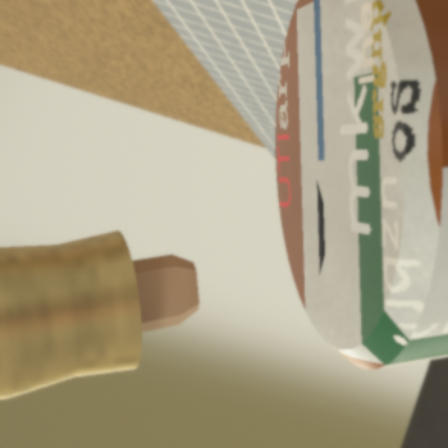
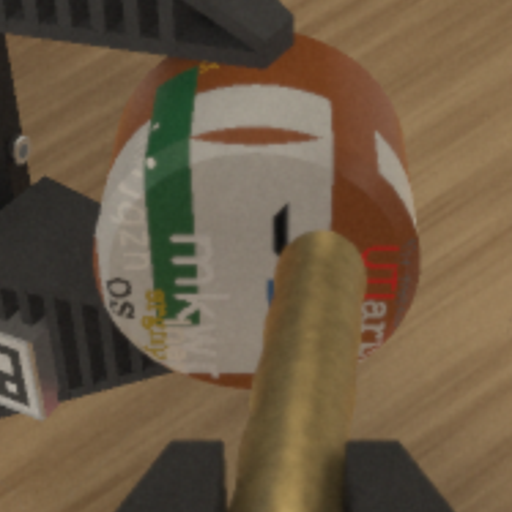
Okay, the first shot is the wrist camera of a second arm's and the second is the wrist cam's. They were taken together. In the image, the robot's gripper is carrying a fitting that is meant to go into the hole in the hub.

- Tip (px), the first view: (197, 286)
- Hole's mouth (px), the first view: (321, 228)
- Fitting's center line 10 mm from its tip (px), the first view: (74, 308)
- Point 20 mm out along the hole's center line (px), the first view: (79, 245)
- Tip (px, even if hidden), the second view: (324, 251)
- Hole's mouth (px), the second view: (280, 234)
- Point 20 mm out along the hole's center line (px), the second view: (279, 345)
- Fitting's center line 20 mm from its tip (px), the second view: (308, 363)
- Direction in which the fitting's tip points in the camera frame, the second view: [0.10, -0.63, 0.77]
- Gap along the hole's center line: 10 mm
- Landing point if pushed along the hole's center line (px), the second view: (322, 198)
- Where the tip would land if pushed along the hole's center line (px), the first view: (307, 275)
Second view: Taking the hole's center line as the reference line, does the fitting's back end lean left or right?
Left
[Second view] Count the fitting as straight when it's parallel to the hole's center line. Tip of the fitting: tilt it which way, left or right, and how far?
6° to the left
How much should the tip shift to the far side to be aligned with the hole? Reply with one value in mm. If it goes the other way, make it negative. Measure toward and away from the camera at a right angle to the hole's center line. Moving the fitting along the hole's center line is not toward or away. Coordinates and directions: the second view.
5
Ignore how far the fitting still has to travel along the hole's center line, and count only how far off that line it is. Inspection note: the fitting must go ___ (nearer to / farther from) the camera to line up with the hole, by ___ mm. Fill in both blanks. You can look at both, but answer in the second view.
Farther from, 5 mm
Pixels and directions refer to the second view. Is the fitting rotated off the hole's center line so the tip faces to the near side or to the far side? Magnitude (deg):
4° to the far side
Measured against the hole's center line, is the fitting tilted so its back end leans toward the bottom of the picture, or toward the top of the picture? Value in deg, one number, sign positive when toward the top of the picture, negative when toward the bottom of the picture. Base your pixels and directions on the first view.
-5
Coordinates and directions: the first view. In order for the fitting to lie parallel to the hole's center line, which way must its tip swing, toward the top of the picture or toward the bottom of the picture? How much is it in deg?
5° down
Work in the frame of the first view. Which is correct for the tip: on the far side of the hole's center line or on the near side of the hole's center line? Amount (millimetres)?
5 mm to the far side
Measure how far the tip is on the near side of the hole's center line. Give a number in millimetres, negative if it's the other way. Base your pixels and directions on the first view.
-5
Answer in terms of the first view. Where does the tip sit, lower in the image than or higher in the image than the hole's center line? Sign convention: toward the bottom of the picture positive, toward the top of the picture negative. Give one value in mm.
4
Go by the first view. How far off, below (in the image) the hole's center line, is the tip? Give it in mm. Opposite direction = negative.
4
